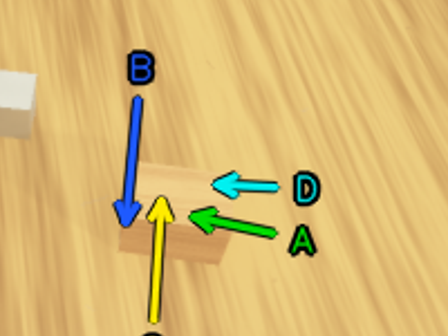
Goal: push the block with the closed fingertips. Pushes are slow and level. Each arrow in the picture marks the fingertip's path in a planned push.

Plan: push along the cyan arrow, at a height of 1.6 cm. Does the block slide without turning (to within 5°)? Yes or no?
No

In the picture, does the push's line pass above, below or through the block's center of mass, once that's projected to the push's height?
Above it

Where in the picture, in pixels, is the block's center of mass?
[174, 213]

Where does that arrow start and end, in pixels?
From [275, 187] to [216, 184]
